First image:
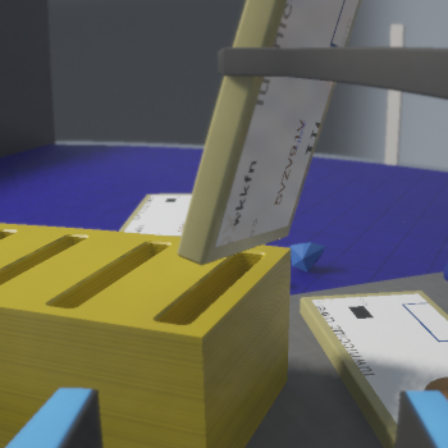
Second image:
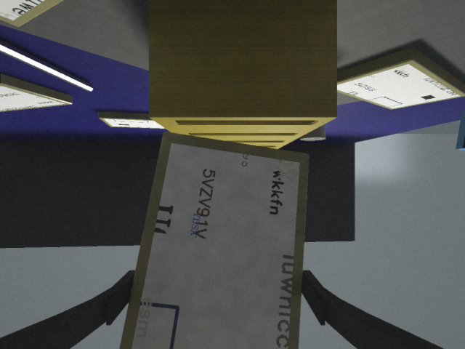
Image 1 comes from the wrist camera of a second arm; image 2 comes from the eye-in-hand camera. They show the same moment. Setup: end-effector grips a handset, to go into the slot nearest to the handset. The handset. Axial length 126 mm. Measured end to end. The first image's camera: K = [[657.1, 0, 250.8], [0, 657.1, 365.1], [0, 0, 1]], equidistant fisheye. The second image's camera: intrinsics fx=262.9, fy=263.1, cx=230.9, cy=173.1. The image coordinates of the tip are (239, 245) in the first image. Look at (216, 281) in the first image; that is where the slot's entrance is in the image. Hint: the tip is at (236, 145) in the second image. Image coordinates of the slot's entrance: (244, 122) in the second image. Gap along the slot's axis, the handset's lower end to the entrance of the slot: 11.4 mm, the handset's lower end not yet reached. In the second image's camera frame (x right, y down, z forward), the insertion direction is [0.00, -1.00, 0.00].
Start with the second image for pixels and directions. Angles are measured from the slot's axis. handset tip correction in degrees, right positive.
-7
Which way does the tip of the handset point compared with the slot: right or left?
Right
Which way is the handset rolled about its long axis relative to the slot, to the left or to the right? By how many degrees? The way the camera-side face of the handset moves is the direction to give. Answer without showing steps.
5° right
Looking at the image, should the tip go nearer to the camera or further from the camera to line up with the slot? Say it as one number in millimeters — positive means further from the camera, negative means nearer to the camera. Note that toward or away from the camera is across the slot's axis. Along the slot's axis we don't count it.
6.2
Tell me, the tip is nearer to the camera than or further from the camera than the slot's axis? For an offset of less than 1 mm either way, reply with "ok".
nearer
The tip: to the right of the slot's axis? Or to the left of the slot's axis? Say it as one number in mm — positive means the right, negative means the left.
-3.8
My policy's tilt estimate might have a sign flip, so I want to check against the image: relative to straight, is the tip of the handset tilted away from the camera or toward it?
The tip is tilted away from the camera.
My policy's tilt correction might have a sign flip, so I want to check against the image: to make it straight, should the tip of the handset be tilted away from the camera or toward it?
The tip should be tilted toward the camera.
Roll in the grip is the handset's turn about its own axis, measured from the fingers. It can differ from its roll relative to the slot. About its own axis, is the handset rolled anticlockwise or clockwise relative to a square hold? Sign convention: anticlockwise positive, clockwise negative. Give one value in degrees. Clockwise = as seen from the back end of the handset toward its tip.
-6
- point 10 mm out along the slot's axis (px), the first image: (215, 251)
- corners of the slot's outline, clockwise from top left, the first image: (153, 319), (238, 250), (265, 252), (187, 324)
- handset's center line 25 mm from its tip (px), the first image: (261, 167)
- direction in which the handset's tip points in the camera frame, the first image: [-0.27, 0.87, 0.42]
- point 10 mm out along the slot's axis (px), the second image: (244, 144)
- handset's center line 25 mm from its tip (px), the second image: (229, 200)
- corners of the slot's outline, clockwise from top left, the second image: (172, 120), (318, 120), (311, 124), (177, 124)
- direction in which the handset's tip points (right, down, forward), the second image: [0.12, -0.96, 0.24]
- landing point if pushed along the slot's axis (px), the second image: (236, 120)
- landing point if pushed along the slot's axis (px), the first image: (239, 279)
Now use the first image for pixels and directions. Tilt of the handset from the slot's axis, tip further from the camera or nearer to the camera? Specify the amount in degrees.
1° nearer
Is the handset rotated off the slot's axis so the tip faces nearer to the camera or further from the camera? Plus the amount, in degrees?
1° nearer
